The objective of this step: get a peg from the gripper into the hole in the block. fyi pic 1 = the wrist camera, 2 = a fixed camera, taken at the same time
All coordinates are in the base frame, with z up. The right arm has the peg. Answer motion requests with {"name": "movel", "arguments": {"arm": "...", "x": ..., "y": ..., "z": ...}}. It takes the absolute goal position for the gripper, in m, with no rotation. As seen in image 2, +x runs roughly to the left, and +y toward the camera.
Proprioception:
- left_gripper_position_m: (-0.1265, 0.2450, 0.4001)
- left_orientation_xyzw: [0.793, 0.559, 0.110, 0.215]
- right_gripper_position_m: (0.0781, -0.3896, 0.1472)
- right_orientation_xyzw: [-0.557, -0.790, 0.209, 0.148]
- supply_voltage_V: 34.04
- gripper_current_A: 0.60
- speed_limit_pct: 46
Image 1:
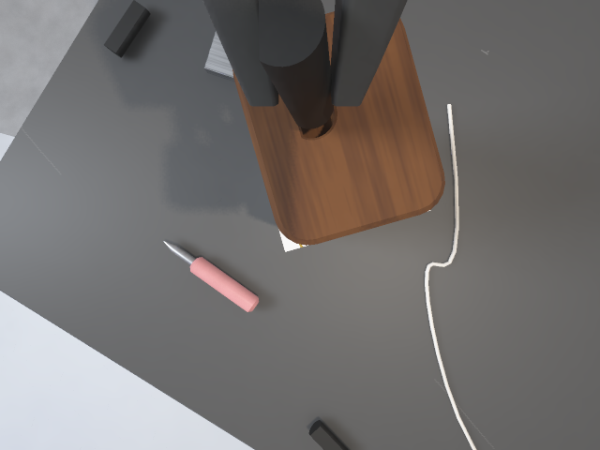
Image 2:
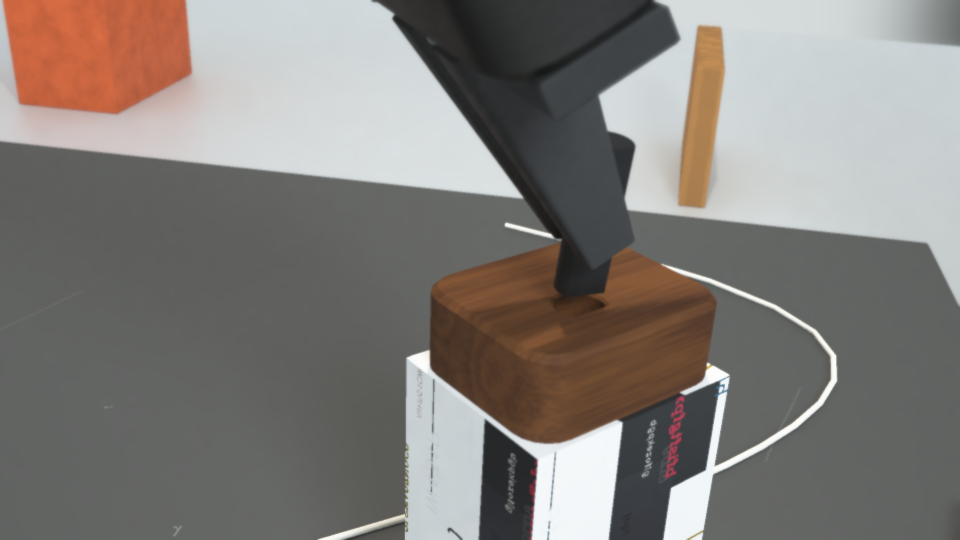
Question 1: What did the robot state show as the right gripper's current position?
(0.0781, -0.3896, 0.1472)

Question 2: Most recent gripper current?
0.60 A

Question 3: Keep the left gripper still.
{"name": "movel", "arguments": {"arm": "left", "x": -0.1265, "y": 0.2450, "z": 0.4001}}
